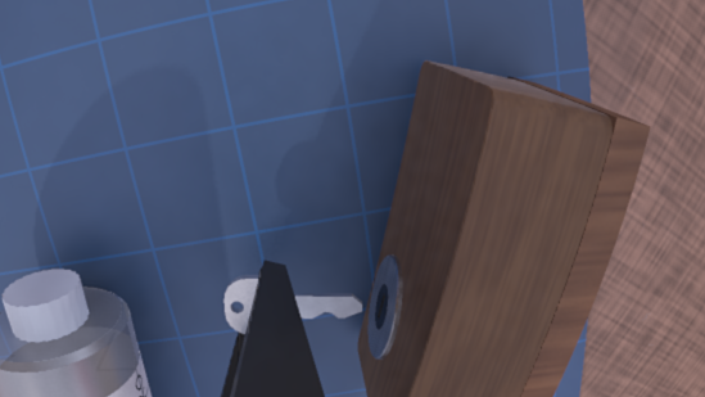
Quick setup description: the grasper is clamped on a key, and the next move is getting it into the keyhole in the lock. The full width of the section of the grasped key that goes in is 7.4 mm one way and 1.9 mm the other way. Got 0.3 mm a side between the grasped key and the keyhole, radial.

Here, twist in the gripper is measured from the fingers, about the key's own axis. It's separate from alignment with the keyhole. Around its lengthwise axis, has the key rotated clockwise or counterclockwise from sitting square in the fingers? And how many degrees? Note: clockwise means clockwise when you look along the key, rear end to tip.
Counterclockwise, 10°
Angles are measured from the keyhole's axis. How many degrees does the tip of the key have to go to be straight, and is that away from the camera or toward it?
9°, away from the camera
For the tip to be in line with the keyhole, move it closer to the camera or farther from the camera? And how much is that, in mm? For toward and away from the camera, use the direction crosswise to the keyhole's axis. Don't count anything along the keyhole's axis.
Closer, 1.1 mm
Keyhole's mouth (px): (381,306)
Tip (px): (362,306)
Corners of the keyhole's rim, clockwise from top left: (384,292), (385,296), (378,320), (377,316)
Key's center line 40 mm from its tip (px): (226,304)
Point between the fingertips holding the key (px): (259,301)
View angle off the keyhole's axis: 76°
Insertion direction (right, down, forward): [0.99, 0.15, 0.02]
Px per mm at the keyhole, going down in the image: 3.4
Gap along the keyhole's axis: 5.5 mm
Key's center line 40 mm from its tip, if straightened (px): (225,287)
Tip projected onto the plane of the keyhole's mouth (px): (380,308)
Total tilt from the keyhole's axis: 12°
